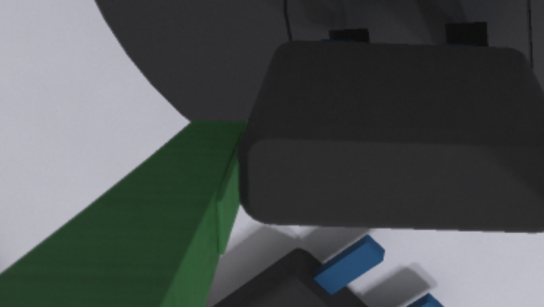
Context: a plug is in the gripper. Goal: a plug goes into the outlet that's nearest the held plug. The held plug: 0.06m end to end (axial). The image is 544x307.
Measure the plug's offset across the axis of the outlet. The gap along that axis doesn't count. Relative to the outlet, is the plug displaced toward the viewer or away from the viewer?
Away from the viewer
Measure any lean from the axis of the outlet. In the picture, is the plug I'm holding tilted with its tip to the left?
Yes
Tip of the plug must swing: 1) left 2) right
2
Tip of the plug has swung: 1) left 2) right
1
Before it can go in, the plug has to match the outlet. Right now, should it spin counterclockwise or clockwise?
counterclockwise
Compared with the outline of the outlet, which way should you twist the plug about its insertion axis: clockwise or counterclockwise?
Twist it counterclockwise.
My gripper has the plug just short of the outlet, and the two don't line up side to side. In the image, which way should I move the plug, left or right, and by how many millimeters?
Right, 1.0 mm
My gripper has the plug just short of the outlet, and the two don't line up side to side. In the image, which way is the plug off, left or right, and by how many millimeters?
Left, 1.0 mm
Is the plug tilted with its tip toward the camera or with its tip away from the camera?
It's tilted 11° with its tip away from the camera.
